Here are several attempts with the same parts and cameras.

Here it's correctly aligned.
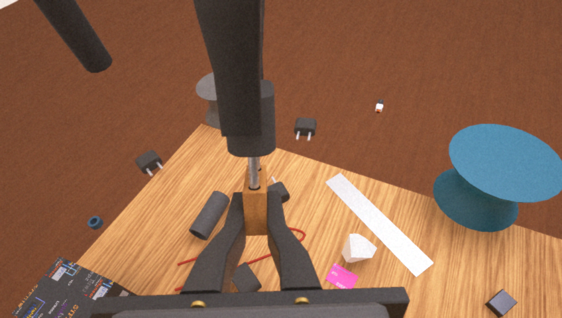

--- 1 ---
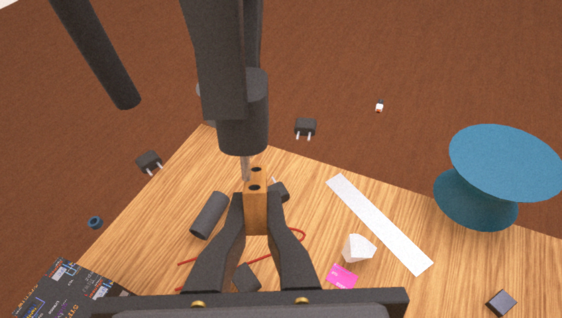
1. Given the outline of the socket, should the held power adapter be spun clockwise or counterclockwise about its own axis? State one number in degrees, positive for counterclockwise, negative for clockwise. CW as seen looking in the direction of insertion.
2
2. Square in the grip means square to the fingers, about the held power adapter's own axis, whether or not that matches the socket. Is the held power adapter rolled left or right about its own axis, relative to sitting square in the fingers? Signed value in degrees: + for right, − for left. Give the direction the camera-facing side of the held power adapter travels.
3
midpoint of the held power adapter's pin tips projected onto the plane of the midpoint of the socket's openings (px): (248, 174)

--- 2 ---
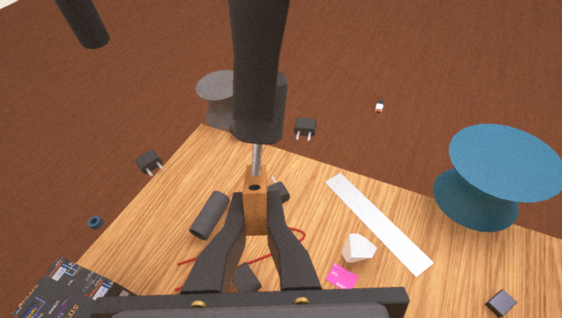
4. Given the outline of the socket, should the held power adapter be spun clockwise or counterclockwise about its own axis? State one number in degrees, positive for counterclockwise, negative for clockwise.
0
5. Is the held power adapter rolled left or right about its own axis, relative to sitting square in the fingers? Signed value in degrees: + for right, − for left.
0
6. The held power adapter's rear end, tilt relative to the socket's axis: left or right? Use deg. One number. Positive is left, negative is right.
-7
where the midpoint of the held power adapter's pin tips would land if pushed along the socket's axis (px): (256, 175)

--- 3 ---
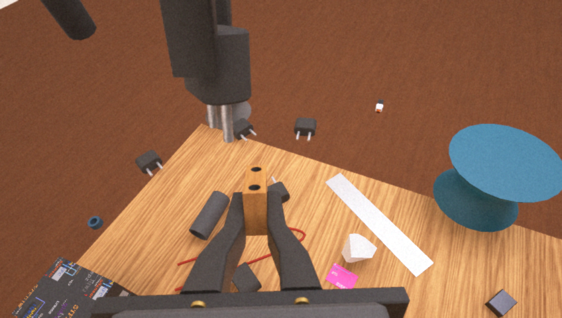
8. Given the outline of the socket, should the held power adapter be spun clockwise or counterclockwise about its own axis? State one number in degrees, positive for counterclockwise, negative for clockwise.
-29
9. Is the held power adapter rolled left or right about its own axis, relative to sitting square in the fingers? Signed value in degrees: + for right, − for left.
29
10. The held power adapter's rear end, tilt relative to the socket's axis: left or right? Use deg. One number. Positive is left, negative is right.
-1
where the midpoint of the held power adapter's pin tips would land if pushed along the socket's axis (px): (226, 179)

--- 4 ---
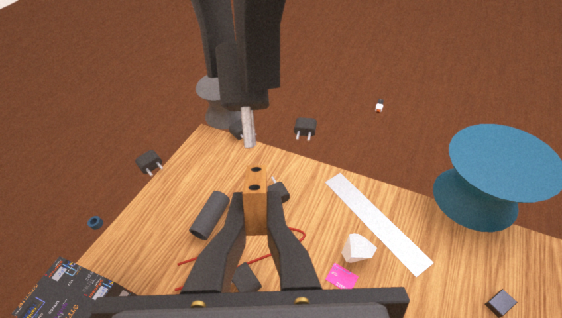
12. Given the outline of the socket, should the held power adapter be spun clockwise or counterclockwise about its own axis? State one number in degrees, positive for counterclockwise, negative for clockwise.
0
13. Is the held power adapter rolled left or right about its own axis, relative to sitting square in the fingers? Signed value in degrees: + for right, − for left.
-28
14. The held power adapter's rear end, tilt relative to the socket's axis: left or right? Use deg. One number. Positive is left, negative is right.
1
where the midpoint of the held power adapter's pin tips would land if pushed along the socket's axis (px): (252, 175)

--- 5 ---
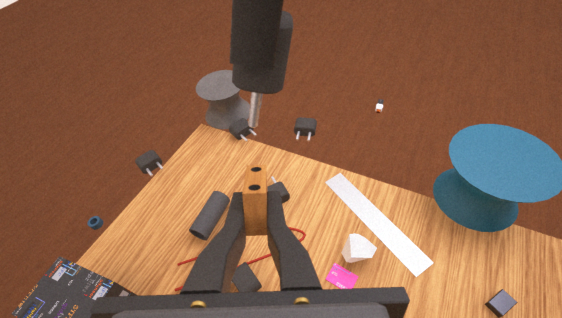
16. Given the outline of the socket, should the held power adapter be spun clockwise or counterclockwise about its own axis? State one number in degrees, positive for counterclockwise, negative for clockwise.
2
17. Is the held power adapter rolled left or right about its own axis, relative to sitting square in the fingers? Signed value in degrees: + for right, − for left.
0
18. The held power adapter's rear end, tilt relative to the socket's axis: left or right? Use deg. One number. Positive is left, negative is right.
-9
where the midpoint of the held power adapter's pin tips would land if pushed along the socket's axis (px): (258, 170)

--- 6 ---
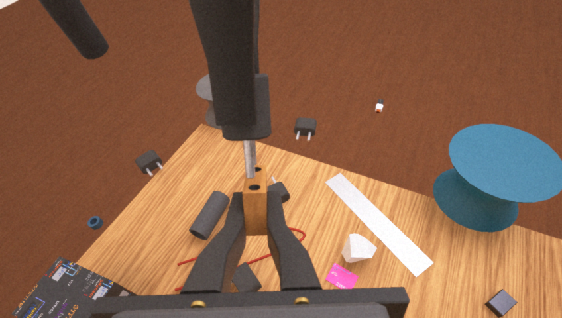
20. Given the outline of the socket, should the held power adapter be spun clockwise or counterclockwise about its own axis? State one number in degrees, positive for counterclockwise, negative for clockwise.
-1
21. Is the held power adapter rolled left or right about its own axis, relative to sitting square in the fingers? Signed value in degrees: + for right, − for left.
1
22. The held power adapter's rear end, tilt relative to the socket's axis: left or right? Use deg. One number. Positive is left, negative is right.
1
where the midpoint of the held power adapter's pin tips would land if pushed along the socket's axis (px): (252, 179)

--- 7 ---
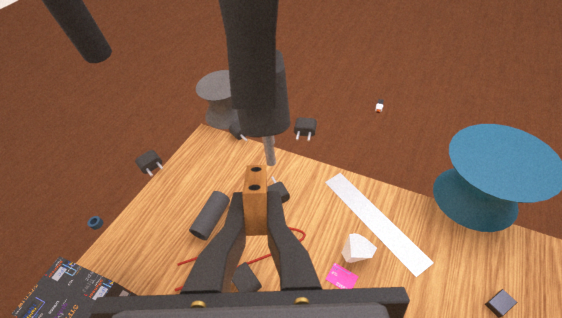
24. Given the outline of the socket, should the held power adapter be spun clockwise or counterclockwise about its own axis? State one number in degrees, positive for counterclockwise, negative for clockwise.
0
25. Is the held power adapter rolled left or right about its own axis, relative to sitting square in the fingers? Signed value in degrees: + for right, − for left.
0
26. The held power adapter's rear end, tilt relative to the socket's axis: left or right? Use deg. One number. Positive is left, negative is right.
6
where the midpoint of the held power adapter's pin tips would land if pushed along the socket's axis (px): (272, 175)
